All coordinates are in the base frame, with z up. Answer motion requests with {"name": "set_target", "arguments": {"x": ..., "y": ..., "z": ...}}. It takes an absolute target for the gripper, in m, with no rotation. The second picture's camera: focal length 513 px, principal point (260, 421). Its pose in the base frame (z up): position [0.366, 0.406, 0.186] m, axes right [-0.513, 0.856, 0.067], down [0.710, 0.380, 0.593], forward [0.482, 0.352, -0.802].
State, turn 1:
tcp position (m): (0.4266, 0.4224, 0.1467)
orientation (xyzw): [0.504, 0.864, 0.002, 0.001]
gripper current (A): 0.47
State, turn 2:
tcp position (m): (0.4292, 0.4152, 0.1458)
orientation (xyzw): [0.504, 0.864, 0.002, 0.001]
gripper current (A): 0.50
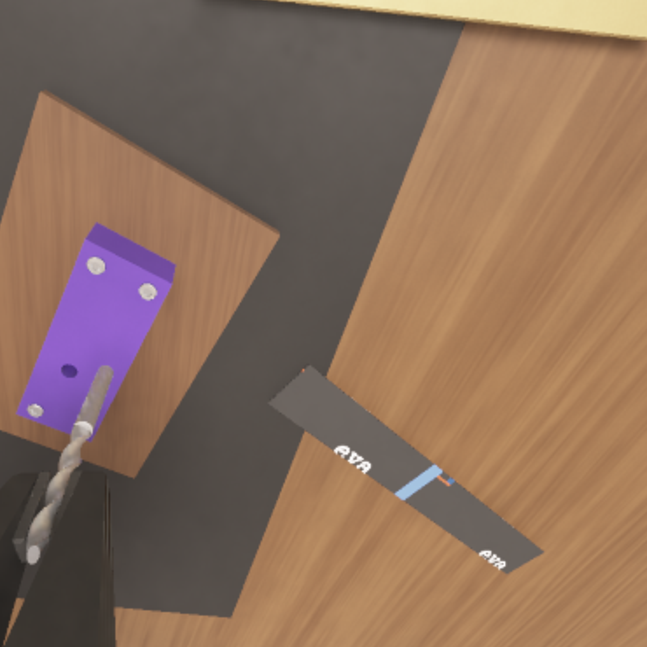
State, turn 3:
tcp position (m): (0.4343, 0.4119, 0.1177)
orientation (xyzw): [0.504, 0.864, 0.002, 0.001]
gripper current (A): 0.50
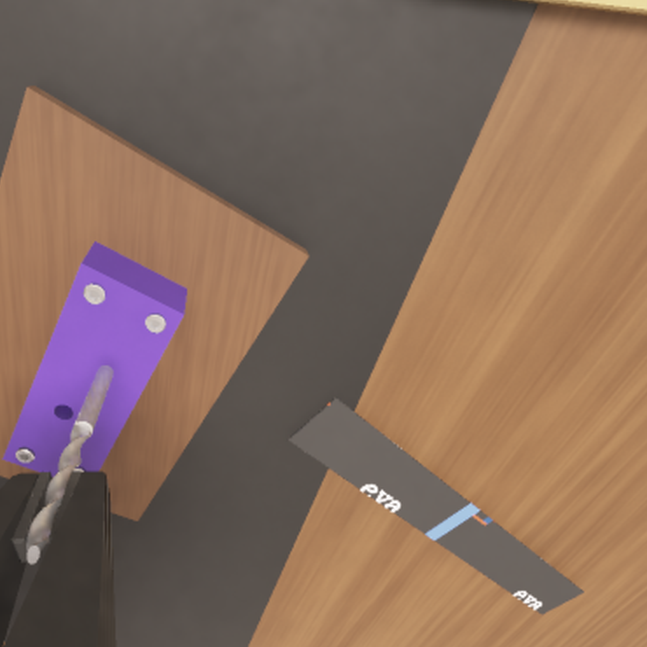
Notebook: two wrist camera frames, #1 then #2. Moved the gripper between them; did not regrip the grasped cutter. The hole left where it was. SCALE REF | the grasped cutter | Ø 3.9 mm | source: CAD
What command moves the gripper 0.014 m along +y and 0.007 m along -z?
{"name": "set_target", "arguments": {"x": 0.4343, "y": 0.4259, "z": 0.1107}}
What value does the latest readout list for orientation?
[0.504, 0.864, 0.002, 0.001]
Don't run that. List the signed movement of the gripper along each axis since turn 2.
(0.0051, -0.0033, -0.0281)
